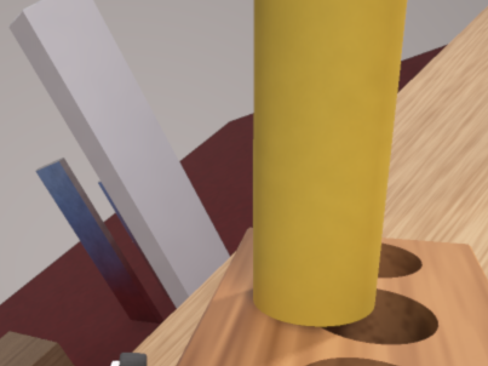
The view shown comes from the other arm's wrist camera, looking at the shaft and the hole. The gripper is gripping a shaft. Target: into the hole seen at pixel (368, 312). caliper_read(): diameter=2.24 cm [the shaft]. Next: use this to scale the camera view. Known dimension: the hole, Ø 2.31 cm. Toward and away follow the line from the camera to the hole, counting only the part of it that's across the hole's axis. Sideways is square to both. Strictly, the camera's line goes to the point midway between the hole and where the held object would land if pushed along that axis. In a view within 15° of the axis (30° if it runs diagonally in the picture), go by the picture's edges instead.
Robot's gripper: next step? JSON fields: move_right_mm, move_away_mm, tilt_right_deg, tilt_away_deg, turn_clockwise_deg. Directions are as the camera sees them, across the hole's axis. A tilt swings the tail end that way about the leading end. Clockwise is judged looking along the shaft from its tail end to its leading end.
{"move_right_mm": 10.2, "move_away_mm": -1.0, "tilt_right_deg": 3, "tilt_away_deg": 0, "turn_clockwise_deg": 0}
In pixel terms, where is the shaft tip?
(311, 299)
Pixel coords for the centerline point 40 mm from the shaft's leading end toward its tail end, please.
(323, 81)
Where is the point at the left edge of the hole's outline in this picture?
(304, 303)
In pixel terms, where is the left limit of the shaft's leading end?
(254, 294)
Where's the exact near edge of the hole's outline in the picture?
(366, 342)
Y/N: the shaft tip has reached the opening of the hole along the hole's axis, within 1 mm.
Yes
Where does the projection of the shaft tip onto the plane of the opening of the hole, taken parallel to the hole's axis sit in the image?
(311, 302)
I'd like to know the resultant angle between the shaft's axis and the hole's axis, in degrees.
3°
